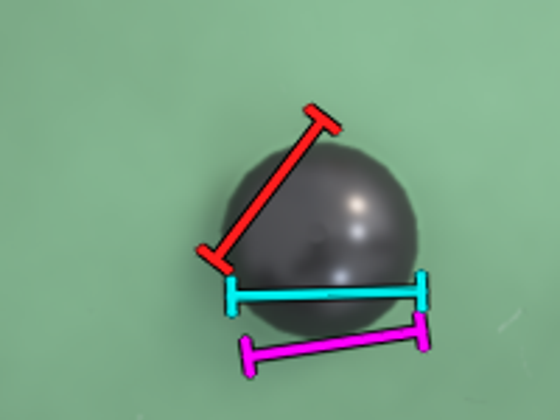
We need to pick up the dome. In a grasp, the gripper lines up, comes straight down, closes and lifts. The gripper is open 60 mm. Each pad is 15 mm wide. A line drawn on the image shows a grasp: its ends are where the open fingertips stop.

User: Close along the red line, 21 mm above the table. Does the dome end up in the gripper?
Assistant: No.
